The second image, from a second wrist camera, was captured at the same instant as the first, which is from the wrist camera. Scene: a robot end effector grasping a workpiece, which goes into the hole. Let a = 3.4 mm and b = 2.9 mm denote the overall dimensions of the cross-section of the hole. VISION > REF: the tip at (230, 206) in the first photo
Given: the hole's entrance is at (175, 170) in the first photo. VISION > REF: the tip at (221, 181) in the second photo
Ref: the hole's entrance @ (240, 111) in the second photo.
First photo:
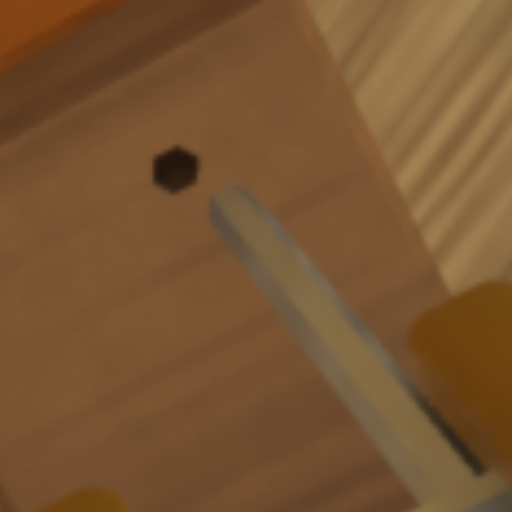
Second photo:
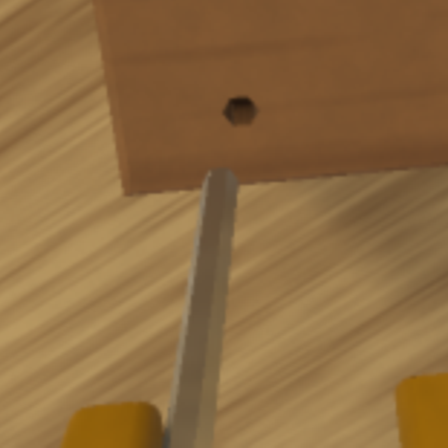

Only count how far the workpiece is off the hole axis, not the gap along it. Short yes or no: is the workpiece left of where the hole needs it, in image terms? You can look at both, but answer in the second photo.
Yes

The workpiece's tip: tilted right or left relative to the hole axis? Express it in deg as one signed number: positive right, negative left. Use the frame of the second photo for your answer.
1

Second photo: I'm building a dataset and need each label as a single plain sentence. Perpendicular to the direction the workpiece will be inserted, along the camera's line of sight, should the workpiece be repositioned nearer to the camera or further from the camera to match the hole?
It should be repositioned nearer to the camera.

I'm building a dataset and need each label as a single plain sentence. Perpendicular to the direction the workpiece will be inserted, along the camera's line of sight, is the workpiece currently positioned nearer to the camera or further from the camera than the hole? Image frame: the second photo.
It is positioned further from the camera.

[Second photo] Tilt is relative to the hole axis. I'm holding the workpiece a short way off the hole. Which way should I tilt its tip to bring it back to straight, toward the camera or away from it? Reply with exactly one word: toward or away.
toward

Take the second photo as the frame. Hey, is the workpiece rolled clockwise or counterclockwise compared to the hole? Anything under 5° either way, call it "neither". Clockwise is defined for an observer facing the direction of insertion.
neither
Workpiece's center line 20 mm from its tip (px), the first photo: (342, 347)
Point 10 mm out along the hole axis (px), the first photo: (212, 221)
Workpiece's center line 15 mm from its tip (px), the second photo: (206, 297)
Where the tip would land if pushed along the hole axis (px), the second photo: (226, 116)
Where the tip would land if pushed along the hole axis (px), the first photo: (191, 155)

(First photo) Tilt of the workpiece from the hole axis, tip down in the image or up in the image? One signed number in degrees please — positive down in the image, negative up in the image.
-1
